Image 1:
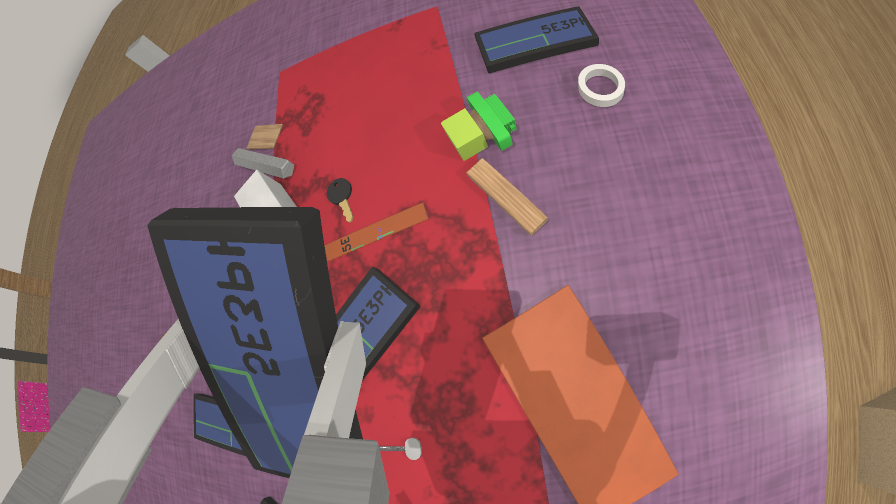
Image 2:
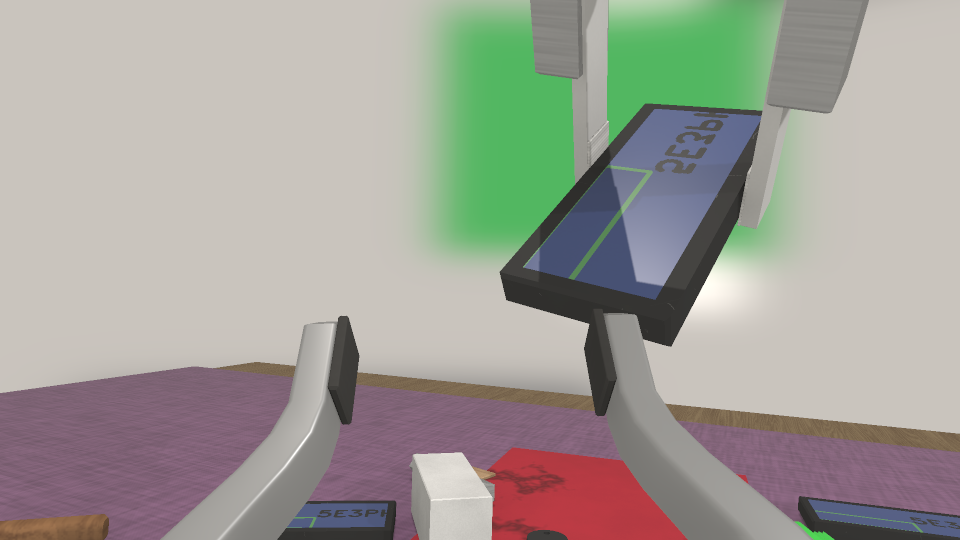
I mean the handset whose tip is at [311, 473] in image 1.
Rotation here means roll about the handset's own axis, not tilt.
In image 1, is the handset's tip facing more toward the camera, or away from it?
Away

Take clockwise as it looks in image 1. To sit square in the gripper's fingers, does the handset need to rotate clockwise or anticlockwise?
Anticlockwise

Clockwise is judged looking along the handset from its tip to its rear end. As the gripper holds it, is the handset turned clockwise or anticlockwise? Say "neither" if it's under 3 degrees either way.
Anticlockwise

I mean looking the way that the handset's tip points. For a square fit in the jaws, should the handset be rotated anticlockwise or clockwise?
Anticlockwise
